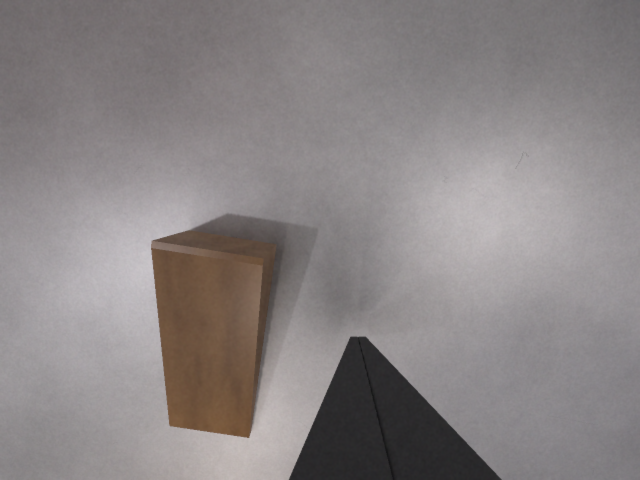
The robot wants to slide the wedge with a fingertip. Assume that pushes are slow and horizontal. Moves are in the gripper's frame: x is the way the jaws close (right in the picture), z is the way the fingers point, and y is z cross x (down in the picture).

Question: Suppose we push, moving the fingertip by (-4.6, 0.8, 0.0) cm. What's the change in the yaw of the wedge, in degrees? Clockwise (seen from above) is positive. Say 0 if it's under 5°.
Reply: 24

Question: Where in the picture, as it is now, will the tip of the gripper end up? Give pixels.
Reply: (219, 369)

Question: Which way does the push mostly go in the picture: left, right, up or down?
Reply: left

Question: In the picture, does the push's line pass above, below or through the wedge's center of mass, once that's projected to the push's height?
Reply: Below it

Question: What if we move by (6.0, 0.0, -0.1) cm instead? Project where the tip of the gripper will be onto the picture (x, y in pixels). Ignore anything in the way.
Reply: (544, 344)

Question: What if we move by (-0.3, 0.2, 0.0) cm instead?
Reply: (347, 351)

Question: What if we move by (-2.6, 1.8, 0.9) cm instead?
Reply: (285, 377)

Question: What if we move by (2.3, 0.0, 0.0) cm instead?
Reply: (429, 344)
